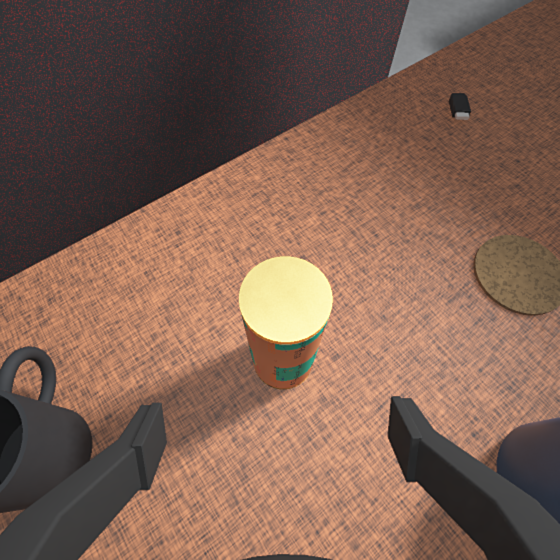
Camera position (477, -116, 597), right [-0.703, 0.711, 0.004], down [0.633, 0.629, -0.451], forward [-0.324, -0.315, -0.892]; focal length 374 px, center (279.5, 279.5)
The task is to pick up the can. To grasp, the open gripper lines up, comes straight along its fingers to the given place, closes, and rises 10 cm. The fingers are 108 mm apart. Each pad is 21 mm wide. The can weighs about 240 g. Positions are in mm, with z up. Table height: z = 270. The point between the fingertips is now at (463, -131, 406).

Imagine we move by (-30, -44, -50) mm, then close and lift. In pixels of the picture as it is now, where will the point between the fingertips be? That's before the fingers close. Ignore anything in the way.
(262, 345)

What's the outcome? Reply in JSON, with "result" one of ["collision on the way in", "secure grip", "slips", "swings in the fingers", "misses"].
{"result": "secure grip"}
